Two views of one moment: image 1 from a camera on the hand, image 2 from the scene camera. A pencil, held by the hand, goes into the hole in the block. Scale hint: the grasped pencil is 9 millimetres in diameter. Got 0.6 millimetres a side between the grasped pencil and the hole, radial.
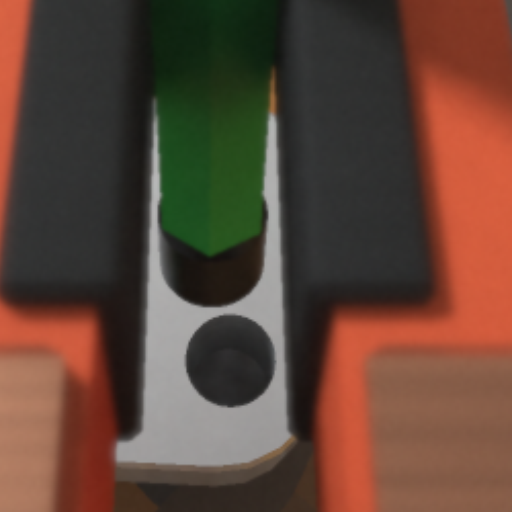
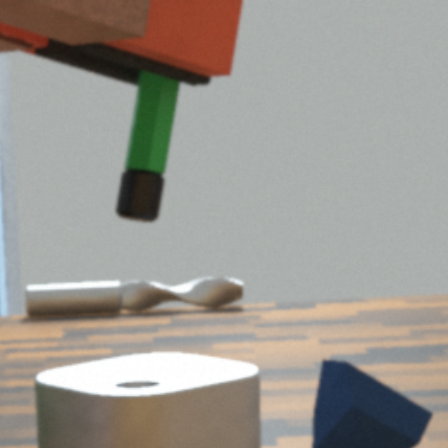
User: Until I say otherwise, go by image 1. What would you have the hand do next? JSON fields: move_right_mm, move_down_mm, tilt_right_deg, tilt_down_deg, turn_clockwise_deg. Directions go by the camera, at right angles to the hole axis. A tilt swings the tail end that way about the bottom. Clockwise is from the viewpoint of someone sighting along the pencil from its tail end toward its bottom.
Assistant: {"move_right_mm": 2.0, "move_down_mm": 3.1, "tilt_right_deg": 0, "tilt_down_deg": 15, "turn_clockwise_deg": 0}

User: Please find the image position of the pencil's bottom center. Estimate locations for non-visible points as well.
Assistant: (211,265)

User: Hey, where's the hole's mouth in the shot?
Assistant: (230,360)

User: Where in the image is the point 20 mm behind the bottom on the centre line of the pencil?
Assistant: (213,136)

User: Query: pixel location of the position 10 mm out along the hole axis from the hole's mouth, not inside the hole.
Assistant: (231,345)

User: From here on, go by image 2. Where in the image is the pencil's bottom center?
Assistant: (136,219)

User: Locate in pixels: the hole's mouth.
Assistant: (137,384)

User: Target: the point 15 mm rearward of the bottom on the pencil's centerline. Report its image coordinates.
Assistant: (148,147)

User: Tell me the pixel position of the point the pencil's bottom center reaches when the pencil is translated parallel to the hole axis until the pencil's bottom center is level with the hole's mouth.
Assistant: (142,381)

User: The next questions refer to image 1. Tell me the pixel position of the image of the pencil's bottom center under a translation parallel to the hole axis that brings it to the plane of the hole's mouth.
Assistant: (212,332)

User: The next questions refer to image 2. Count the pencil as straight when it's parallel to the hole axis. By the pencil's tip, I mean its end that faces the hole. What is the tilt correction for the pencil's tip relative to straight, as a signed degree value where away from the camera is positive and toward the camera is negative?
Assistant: +10°

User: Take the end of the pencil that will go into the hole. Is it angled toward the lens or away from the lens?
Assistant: Toward the lens
